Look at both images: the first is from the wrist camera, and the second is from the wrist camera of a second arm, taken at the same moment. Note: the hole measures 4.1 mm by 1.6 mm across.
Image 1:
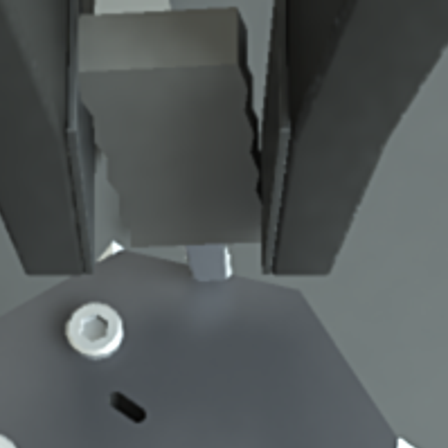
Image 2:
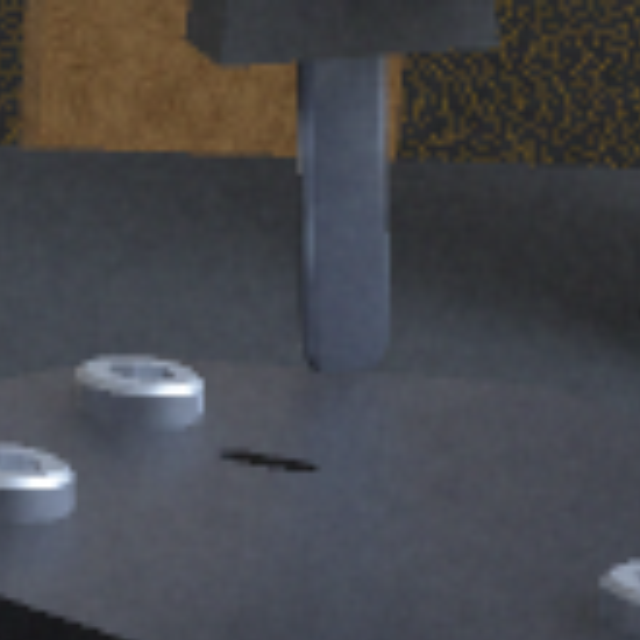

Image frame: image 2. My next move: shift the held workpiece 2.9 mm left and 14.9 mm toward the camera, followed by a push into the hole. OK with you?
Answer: No. Tilt the held workpiece's rear end 5 degrees right and 3 degrees away from the camera, pivoting on its lower end. Roll it 36 degrees clockwise, as seen from its rear end. Then make that move, and guide it straight in.
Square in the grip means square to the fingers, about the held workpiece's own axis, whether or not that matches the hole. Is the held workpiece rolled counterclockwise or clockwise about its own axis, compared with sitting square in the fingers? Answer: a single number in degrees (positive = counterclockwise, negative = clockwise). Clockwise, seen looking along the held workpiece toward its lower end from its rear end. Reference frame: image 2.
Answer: 0
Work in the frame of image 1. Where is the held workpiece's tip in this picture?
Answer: [211, 275]
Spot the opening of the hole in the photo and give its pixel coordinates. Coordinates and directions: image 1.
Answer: [127, 407]
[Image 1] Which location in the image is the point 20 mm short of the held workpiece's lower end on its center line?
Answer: [191, 188]
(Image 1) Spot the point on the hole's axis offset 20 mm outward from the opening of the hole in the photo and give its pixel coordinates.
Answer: [120, 331]
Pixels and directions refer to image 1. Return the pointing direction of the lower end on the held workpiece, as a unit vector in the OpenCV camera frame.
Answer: [0.10, 0.22, 0.97]
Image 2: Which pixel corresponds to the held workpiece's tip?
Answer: [345, 367]
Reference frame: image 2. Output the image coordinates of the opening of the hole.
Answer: [267, 461]
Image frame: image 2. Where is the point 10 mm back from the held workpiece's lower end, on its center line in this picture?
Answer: [342, 128]
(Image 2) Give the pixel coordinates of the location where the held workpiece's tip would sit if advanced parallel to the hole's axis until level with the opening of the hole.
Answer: [344, 374]
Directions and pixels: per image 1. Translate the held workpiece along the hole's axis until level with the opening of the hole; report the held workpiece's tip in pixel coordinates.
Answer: [211, 276]
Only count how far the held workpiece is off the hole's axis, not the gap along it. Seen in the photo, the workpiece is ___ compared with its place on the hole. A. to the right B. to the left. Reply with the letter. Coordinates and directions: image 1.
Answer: A
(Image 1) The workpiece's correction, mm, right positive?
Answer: -8.1 mm
